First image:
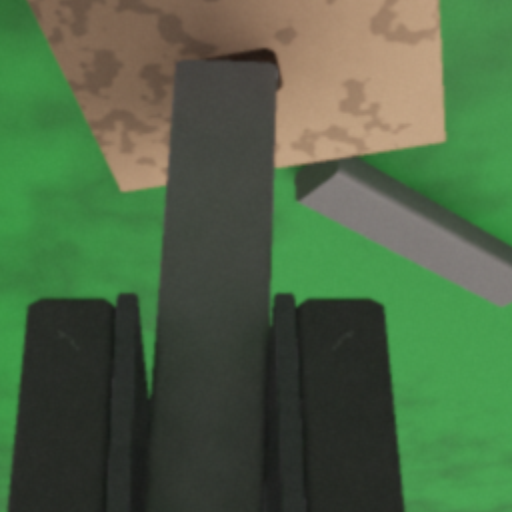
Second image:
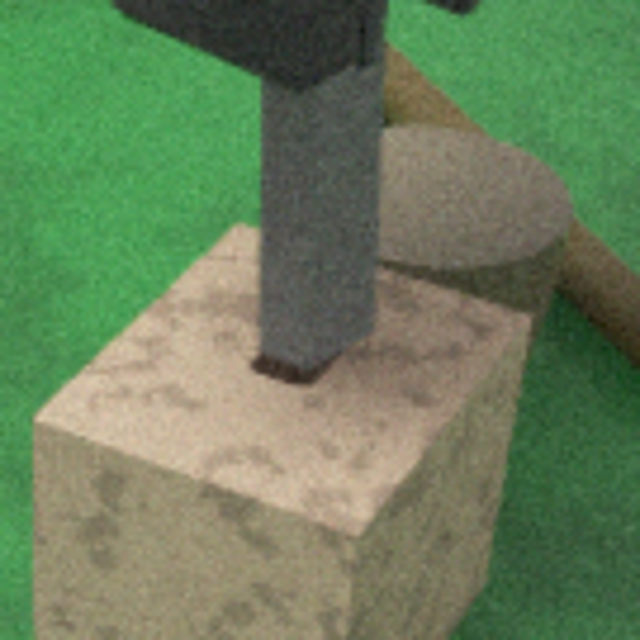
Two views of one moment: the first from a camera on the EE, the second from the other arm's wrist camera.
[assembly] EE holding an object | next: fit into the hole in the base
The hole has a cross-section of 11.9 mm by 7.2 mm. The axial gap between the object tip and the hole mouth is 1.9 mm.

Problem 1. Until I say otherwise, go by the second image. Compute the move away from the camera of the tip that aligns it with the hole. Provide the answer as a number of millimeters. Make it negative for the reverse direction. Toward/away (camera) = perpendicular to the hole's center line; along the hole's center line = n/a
0.4
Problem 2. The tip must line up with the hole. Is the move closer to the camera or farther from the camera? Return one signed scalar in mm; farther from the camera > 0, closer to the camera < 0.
0.4
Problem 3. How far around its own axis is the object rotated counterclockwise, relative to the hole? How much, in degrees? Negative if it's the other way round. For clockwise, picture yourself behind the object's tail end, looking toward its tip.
-14
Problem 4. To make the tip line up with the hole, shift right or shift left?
Left
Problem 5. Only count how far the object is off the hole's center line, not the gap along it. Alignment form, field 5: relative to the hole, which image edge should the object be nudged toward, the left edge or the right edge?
Left edge
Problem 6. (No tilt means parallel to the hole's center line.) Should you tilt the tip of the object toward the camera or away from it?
away
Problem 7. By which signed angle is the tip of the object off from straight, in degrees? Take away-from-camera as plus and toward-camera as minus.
-7°
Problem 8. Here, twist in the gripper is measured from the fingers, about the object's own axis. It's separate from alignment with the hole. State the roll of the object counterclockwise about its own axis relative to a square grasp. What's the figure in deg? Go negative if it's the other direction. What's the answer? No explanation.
0
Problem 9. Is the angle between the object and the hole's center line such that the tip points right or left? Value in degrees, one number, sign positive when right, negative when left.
4
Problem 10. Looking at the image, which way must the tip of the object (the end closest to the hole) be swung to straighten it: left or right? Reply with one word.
left
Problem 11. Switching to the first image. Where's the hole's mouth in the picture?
[229, 77]
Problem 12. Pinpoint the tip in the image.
[225, 80]
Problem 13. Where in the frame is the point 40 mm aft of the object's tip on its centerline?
[208, 408]
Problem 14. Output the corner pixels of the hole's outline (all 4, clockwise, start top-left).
[172, 64], [274, 45], [285, 90], [188, 107]
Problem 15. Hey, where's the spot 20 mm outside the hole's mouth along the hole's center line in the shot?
[231, 215]
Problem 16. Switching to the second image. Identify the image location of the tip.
[317, 339]
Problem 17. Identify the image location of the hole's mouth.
[302, 351]
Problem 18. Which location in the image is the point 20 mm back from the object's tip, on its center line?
[321, 146]
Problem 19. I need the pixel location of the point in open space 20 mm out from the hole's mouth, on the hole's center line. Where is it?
[318, 172]
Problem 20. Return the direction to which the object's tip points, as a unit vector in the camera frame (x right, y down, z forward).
[0.02, 0.81, 0.58]
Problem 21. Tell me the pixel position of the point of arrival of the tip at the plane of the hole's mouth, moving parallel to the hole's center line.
[315, 354]
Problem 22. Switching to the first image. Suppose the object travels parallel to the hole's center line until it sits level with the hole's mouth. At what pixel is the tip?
[225, 68]
